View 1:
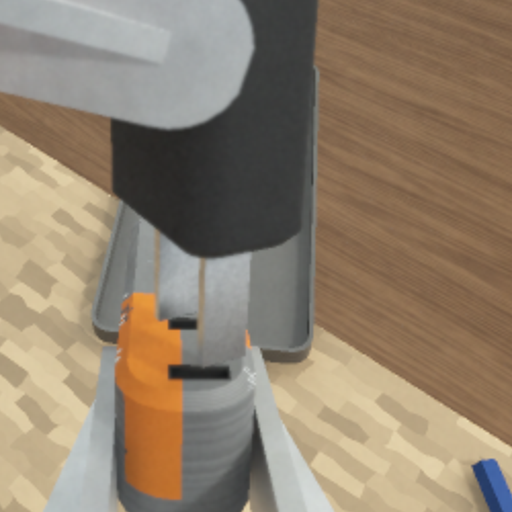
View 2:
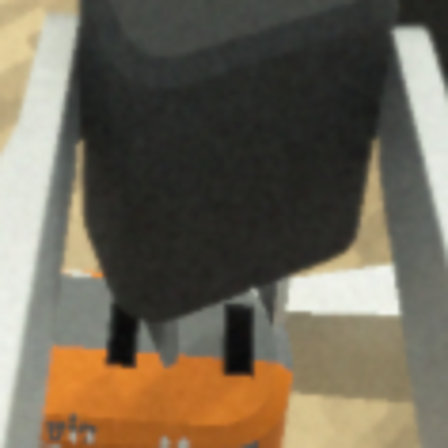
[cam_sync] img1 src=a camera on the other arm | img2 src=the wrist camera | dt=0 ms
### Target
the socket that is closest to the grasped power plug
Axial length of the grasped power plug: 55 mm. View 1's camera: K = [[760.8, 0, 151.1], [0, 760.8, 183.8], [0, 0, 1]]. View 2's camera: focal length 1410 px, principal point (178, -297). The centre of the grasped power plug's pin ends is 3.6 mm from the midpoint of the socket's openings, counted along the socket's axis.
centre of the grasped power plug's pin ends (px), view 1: (197, 337)
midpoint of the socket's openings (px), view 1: (197, 346)
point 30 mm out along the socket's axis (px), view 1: (202, 142)
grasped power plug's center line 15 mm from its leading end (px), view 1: (200, 235)
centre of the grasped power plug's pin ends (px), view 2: (213, 320)
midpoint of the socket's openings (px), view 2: (181, 335)
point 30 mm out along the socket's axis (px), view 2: (189, 169)
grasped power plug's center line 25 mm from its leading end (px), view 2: (223, 182)
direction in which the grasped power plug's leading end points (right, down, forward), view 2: [-0.03, 0.80, 0.59]
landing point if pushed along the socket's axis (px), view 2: (212, 338)
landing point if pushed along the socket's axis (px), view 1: (197, 360)
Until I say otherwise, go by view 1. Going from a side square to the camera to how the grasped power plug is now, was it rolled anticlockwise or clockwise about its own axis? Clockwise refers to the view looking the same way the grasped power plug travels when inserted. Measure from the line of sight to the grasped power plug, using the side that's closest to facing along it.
anticlockwise
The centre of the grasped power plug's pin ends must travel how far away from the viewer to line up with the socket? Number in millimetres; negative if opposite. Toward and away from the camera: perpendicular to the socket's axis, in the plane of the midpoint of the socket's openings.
3.4
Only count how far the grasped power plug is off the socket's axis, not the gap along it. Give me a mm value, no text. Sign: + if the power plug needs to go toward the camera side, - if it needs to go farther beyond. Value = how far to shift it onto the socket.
-3.4
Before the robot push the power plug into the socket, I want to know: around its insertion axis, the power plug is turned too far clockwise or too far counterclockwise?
Too far counterclockwise
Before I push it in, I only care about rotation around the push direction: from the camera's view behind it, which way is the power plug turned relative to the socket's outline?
Counterclockwise
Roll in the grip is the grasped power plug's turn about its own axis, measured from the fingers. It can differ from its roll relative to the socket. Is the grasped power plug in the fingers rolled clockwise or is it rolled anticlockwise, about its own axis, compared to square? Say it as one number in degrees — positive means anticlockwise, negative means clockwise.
24
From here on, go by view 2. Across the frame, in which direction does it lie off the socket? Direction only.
right
